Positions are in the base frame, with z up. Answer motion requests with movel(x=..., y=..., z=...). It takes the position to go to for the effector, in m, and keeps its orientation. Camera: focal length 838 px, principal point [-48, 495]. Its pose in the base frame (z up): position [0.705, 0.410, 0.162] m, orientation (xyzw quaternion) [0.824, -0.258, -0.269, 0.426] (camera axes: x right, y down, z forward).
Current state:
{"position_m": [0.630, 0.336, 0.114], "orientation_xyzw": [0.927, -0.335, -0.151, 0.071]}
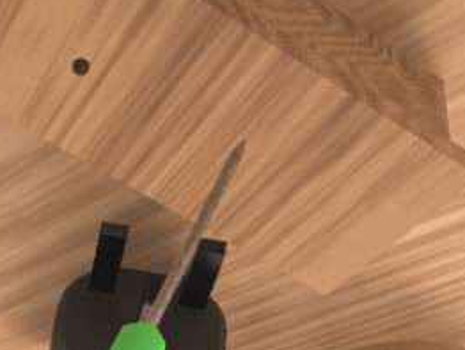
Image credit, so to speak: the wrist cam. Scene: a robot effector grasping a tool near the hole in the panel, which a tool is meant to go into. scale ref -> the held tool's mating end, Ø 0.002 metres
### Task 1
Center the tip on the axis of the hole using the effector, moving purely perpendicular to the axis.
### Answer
movel(x=0.611, y=0.358, z=0.114)

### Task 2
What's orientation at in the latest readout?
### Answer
[0.927, -0.335, -0.151, 0.071]
